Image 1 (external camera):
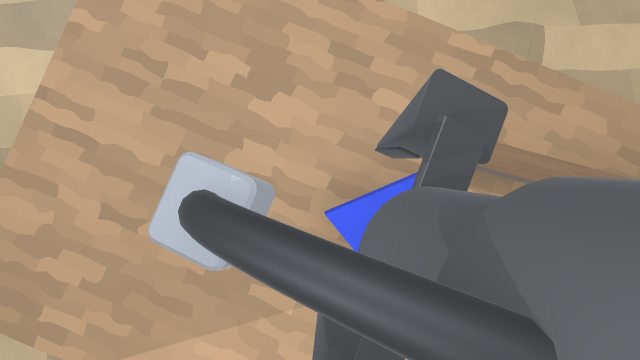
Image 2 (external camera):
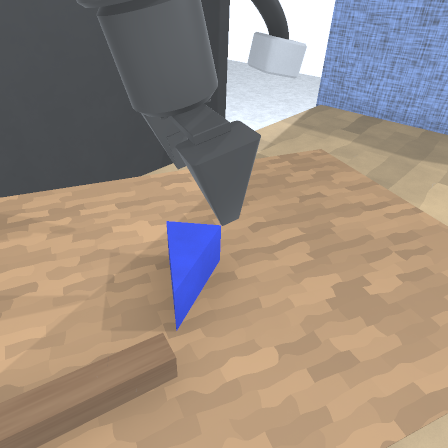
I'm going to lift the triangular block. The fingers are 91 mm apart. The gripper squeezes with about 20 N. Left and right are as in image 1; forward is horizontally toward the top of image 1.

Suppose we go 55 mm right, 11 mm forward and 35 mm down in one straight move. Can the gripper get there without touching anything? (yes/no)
yes
